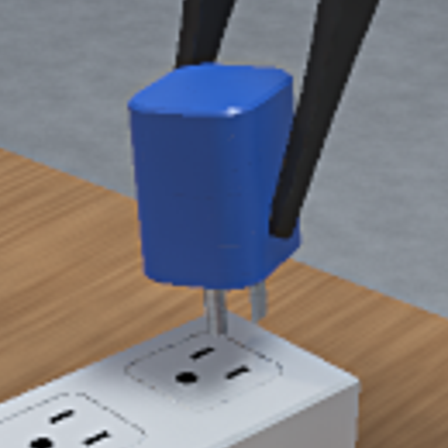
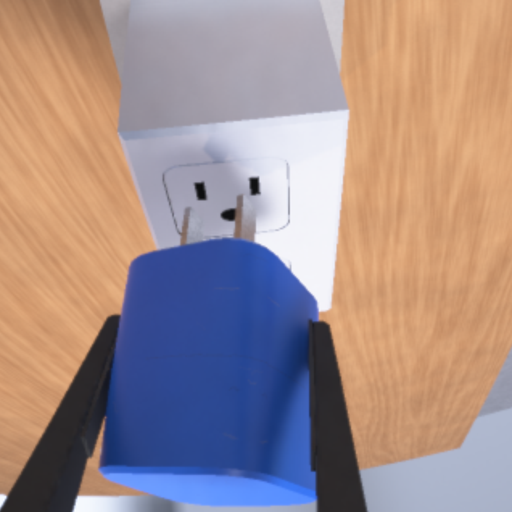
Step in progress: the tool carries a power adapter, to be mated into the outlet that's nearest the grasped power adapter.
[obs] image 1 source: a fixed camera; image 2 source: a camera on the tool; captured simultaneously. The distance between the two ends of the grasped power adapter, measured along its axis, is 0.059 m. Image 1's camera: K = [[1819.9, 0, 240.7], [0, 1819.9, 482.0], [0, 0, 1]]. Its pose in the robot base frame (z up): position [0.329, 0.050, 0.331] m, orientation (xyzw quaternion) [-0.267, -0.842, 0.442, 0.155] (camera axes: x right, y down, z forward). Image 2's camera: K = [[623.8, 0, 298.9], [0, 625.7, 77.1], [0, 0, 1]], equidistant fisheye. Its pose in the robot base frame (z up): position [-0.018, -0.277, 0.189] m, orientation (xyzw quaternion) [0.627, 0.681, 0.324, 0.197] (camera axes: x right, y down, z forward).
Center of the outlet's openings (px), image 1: (204, 369)
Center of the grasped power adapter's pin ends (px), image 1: (227, 324)
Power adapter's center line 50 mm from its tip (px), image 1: (213, 125)
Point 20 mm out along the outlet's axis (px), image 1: (205, 297)
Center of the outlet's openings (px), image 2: (229, 201)
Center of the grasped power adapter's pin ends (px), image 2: (231, 219)
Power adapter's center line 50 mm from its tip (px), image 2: (216, 444)
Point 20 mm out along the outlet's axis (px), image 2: (236, 274)
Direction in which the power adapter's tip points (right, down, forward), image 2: [0.00, -0.69, 0.73]
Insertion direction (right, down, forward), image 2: [-0.14, -0.69, 0.71]
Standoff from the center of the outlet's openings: 10.2 mm
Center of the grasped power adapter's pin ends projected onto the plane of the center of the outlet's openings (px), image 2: (228, 183)
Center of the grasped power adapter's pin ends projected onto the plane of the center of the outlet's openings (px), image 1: (227, 360)

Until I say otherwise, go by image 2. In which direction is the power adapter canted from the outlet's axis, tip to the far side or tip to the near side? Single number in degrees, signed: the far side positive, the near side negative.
0

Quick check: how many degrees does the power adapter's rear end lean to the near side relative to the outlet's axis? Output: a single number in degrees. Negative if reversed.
0

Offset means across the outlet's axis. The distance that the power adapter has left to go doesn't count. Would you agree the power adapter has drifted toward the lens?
Yes

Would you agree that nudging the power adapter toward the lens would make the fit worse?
Yes

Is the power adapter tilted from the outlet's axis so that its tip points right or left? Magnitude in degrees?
Right, 8 degrees

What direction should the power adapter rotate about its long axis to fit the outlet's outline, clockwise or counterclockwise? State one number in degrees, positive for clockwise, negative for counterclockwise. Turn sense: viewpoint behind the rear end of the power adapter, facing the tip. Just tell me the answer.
23

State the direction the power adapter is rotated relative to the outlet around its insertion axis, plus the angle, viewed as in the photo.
counterclockwise, 23°

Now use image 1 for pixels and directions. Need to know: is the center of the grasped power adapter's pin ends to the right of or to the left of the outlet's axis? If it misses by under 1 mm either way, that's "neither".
Right

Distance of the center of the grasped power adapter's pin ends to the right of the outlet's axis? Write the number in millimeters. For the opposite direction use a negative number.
5.6
